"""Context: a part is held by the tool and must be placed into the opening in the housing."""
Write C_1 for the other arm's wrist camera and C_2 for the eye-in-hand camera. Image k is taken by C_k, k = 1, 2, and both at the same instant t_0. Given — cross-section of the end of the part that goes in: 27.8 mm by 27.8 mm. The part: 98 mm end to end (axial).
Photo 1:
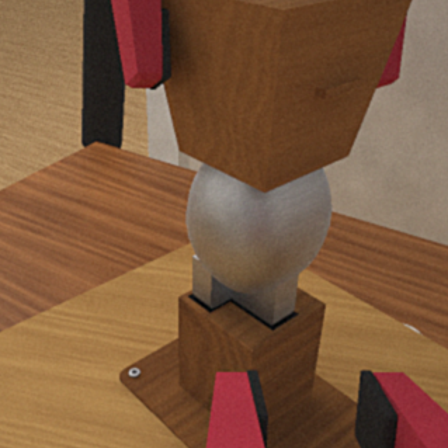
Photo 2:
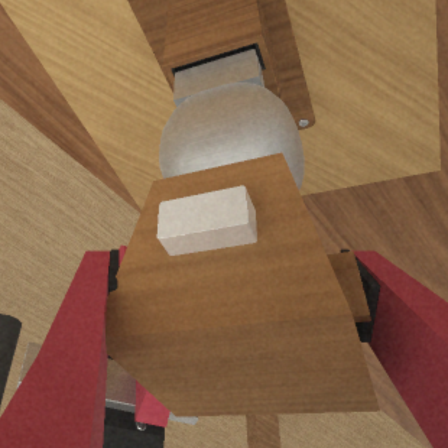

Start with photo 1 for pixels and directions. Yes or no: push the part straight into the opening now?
Yes. It's lined up and straight, so guide it straight in.
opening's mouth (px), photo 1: (251, 299)
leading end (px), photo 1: (251, 299)
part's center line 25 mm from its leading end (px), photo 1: (256, 235)
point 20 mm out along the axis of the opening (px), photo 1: (255, 249)
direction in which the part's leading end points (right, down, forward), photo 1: [0.00, 0.84, 0.54]
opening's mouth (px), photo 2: (225, 89)
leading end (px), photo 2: (225, 89)
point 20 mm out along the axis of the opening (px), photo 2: (227, 127)
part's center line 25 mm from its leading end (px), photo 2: (228, 138)
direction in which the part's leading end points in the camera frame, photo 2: [0.10, -0.70, 0.71]
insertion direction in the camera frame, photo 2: [0.11, -0.70, 0.70]
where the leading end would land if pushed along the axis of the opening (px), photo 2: (225, 89)
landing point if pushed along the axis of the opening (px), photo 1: (251, 299)
